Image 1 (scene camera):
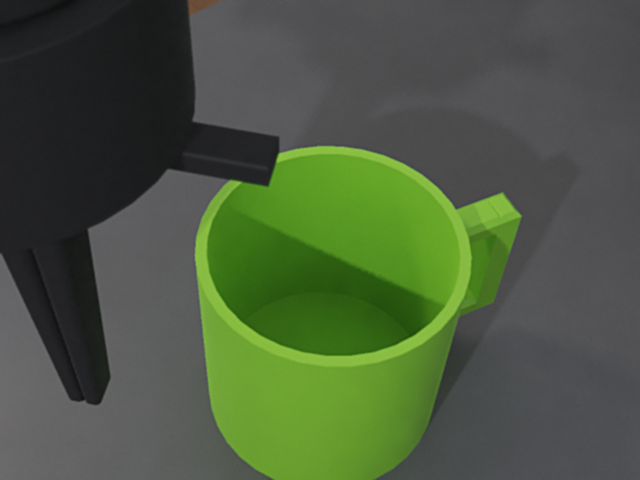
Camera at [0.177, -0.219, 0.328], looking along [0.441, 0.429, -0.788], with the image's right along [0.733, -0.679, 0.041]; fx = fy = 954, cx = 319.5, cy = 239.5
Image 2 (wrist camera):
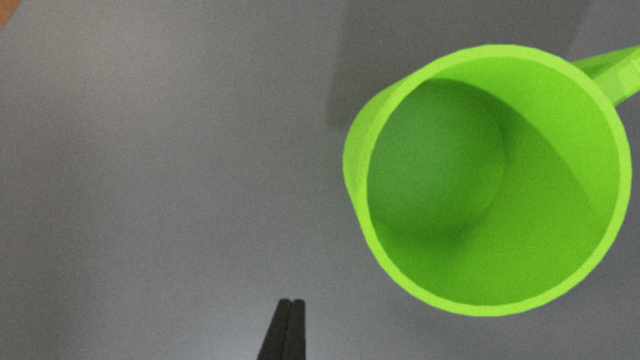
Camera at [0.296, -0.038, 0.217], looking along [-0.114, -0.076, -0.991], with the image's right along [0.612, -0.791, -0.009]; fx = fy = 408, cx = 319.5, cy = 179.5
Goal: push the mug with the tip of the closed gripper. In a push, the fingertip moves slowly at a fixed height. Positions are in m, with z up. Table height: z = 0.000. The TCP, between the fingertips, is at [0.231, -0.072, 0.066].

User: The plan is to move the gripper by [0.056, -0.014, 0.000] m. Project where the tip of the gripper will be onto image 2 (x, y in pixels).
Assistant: [410, 221]

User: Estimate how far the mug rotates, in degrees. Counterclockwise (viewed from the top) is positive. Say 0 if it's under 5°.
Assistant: 0

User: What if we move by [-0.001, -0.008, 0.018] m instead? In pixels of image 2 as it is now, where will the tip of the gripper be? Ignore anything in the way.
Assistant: [306, 349]

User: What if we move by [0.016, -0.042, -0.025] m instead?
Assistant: [391, 313]
